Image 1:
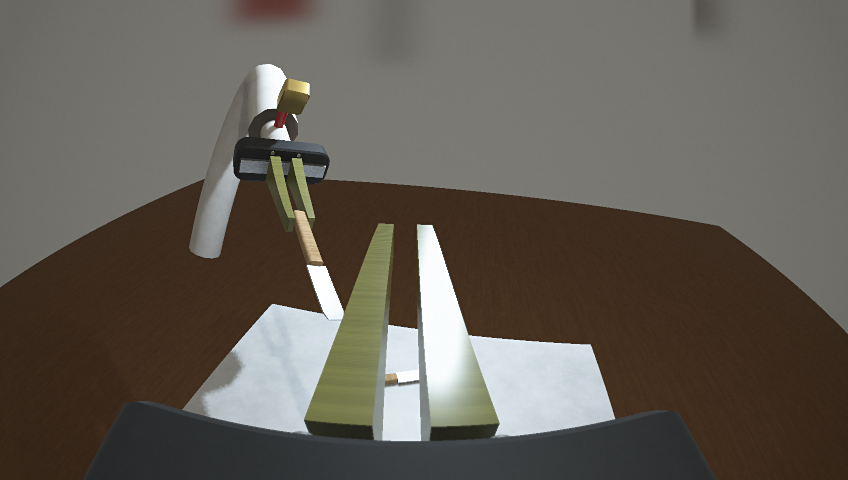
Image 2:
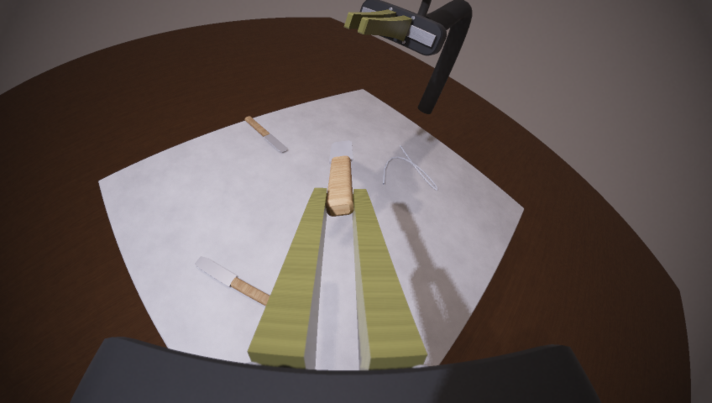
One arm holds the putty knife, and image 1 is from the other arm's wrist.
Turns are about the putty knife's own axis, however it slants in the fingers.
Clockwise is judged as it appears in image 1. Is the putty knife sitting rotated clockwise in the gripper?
yes
